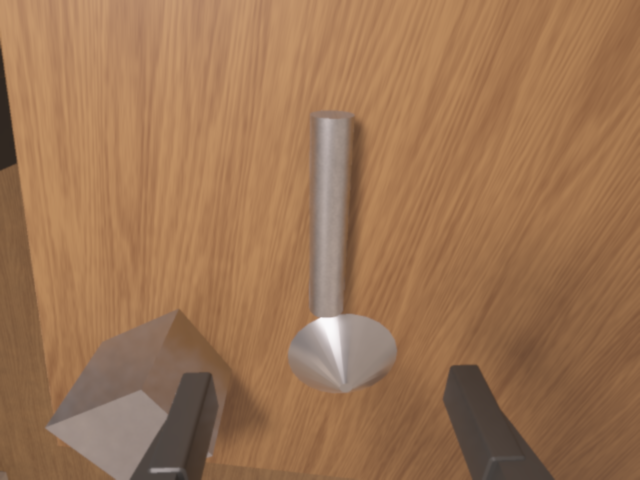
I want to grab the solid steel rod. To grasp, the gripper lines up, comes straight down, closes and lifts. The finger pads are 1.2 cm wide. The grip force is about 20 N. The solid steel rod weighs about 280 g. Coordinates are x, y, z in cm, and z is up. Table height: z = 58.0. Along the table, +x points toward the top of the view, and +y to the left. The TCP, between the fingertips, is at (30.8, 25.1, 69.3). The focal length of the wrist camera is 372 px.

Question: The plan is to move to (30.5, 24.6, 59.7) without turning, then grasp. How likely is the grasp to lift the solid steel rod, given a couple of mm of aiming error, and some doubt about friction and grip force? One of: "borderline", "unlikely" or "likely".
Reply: borderline

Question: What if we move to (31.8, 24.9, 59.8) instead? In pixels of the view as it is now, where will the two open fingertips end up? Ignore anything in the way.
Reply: (258, 215) and (391, 213)

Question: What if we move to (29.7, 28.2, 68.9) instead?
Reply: (119, 407) and (335, 401)

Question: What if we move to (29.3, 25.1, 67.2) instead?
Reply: (234, 370) and (419, 365)

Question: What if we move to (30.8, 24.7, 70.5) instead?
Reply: (219, 428) and (473, 420)

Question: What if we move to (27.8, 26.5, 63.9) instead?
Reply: (219, 337) and (365, 333)

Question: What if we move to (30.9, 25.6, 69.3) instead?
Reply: (197, 387) and (428, 380)
